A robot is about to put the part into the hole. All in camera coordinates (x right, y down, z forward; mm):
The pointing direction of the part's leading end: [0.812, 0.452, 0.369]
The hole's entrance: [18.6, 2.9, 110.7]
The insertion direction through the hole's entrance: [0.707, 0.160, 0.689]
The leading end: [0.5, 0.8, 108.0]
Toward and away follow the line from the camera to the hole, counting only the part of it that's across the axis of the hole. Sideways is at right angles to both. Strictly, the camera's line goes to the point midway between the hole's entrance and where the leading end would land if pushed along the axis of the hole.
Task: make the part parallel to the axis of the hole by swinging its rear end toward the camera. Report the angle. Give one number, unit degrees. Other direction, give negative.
21
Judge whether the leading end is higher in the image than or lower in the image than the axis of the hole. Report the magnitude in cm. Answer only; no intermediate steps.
Lower, 0.2 cm
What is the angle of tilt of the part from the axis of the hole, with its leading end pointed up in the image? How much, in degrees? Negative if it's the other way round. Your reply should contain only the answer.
-15
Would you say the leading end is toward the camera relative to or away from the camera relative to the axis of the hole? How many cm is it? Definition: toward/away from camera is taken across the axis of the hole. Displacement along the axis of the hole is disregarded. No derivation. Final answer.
Away, 1.0 cm
